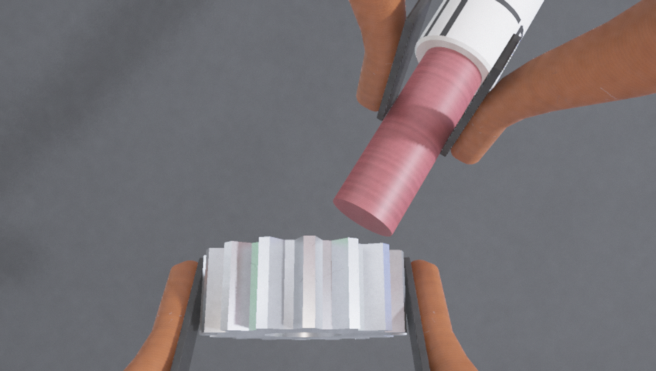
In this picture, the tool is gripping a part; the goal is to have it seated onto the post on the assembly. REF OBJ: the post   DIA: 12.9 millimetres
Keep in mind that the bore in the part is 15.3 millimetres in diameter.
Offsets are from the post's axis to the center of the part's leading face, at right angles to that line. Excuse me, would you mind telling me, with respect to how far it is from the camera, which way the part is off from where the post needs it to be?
Too far from the camera
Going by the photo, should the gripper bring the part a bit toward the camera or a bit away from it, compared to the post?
A bit toward the camera, 11.5 mm.
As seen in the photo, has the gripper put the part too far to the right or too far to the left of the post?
It has put it too far to the left.
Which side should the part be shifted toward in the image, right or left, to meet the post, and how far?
Right, 5.5 mm
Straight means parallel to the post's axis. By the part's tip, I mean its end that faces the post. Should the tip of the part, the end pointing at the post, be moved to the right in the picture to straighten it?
Yes
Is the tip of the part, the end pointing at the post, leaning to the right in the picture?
No
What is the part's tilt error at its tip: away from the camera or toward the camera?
The tip is off by 5° away from the camera.
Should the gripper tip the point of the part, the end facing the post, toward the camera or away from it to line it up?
Toward the camera
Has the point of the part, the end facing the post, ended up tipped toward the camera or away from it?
Away from it
